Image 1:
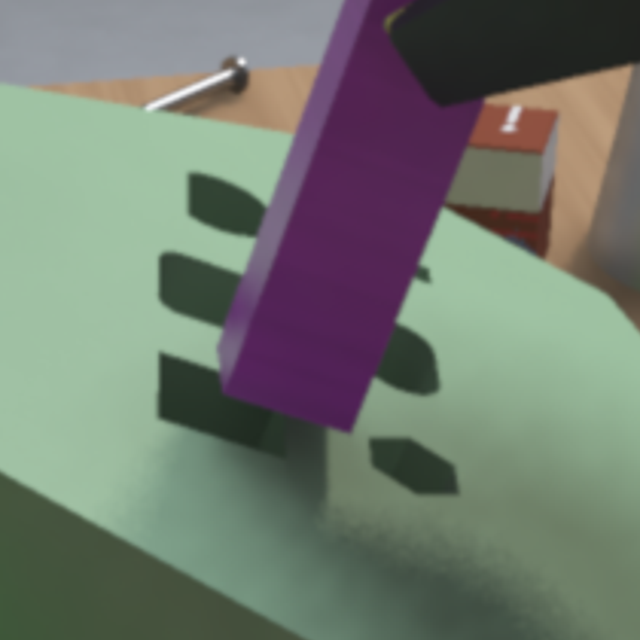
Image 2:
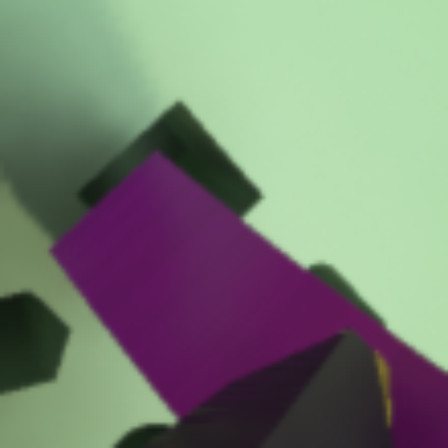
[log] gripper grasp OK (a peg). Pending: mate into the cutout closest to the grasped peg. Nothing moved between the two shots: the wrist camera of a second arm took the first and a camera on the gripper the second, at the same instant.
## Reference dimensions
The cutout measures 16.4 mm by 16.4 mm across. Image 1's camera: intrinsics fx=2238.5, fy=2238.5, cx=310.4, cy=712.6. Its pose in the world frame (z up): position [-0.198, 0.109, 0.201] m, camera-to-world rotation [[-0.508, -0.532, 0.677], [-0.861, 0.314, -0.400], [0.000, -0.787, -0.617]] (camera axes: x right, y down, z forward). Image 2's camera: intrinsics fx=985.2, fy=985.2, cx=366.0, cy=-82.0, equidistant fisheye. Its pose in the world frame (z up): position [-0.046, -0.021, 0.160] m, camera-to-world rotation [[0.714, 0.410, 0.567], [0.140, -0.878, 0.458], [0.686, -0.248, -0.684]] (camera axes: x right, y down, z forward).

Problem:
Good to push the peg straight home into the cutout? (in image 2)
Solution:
Not yet. Swing the peg's rear end 6 deg to the left and 7 deg toward the top of the picture, pivoting on its tip. Move the peg 4.6 mm to the right and 4.5 mm toward the top of the picture. Then slide it straight in.
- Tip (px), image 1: (282, 390)
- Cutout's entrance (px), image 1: (221, 404)
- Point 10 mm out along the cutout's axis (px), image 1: (250, 335)
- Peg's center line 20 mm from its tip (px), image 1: (340, 238)
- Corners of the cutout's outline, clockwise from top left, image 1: (159, 350), (282, 390), (286, 459), (156, 418)
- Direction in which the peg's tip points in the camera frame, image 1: [-0.35, 0.84, 0.42]
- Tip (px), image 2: (145, 246)
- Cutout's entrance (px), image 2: (172, 196)
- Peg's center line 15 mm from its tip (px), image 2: (203, 305)
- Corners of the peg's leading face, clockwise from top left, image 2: (47, 249), (156, 150), (236, 242), (136, 336)
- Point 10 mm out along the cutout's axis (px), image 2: (200, 218)
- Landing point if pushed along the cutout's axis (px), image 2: (136, 236)
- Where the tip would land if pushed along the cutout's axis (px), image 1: (270, 417)
